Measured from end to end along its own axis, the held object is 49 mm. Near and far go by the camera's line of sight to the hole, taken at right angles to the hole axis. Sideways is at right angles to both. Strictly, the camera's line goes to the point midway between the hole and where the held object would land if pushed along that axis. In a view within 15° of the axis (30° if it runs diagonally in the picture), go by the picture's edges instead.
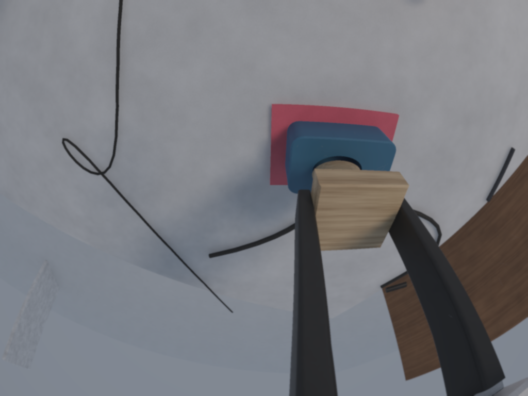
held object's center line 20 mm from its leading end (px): (344, 191)
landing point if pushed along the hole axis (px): (335, 170)
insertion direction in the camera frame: [0.00, -0.64, 0.77]
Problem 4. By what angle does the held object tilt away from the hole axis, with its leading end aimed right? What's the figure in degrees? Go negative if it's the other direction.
0
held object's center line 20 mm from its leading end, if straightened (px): (344, 191)
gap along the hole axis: 4.8 mm
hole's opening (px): (337, 170)
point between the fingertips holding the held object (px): (349, 204)
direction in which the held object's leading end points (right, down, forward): [0.00, -0.64, 0.77]
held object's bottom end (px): (337, 174)
